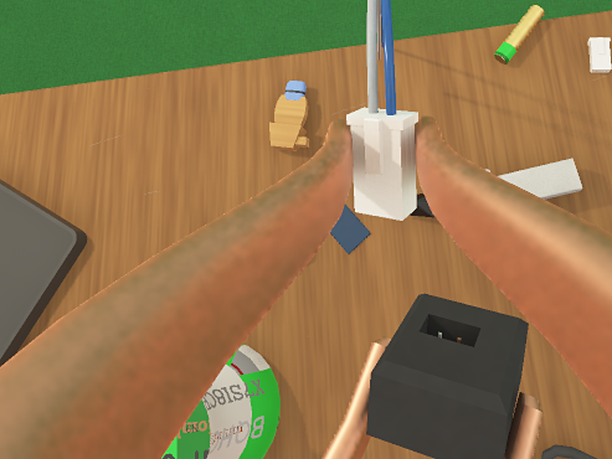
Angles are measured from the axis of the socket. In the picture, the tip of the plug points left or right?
right

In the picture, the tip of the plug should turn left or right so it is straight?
left

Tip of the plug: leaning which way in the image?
Right

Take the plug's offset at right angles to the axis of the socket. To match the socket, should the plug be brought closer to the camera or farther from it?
Closer

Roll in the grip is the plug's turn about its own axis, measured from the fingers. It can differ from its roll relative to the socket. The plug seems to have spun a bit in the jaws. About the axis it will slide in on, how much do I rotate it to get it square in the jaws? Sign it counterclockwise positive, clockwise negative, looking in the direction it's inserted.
28.6°

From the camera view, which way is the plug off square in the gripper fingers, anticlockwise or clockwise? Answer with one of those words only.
clockwise

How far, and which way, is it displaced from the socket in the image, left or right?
16 mm left

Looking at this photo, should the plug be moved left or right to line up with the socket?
It should be moved right.

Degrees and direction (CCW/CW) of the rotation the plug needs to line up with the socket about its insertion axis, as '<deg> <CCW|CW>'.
7.0 CCW

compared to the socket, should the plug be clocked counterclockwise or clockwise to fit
counterclockwise

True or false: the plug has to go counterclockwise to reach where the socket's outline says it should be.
True.
